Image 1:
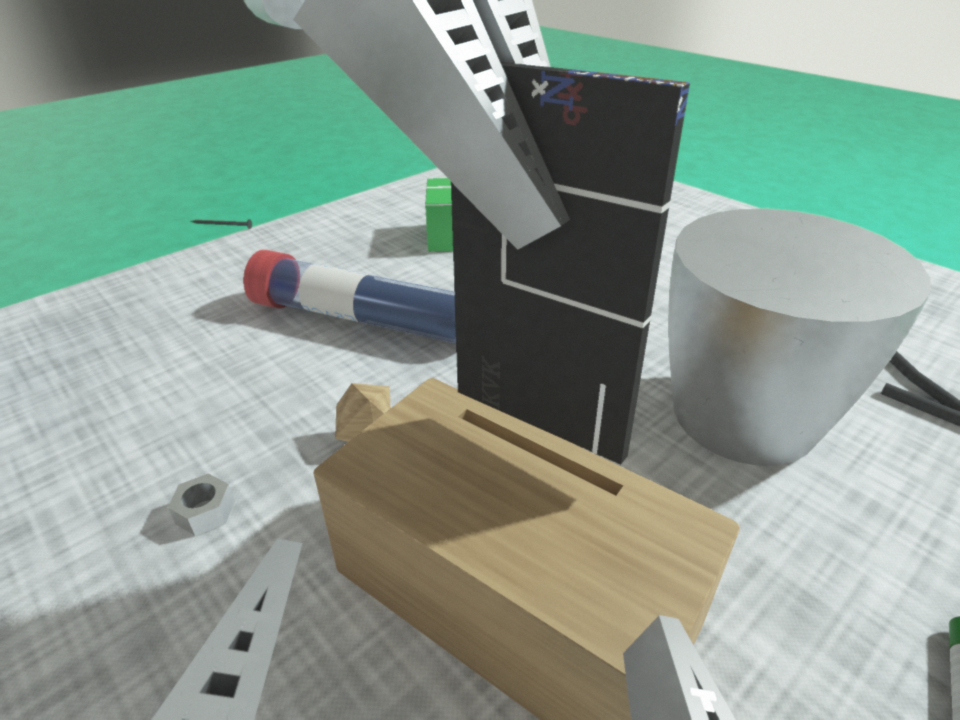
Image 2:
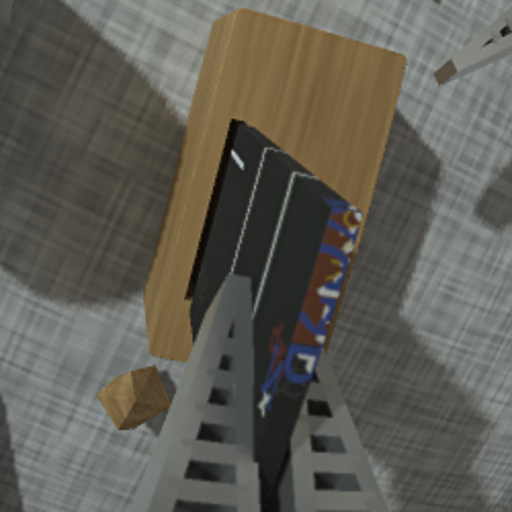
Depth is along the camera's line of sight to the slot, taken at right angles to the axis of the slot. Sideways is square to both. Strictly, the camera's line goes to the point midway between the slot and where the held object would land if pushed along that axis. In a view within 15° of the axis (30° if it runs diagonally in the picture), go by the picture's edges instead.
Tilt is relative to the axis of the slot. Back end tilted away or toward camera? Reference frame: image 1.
away
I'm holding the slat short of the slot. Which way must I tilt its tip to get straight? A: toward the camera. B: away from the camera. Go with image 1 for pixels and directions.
B
